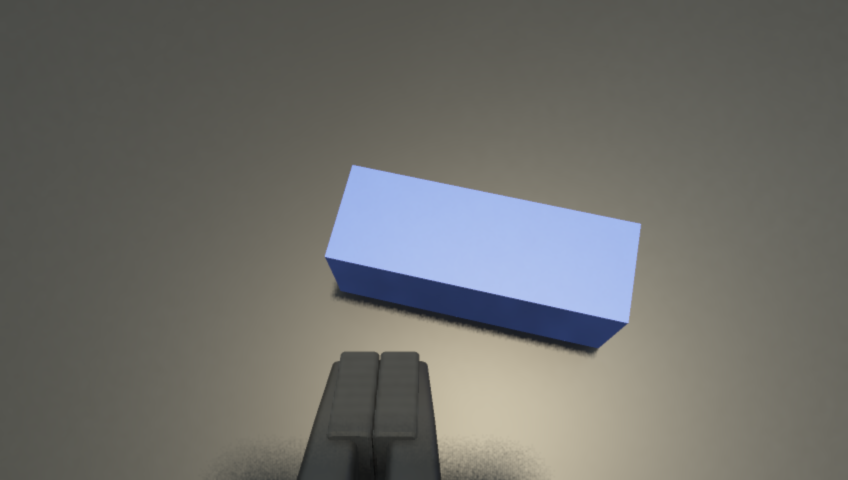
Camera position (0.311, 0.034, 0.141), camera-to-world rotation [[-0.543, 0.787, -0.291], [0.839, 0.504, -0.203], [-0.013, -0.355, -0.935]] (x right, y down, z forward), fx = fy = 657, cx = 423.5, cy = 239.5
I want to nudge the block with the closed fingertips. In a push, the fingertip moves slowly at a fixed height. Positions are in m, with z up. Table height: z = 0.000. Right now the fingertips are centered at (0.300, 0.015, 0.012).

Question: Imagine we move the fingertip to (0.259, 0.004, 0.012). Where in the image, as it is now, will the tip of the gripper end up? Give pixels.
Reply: (446, 191)

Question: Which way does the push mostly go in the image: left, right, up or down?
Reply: up

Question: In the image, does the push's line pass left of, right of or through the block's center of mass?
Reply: Left of it

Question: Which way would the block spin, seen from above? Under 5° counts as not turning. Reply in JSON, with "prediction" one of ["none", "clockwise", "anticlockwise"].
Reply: {"prediction": "clockwise"}
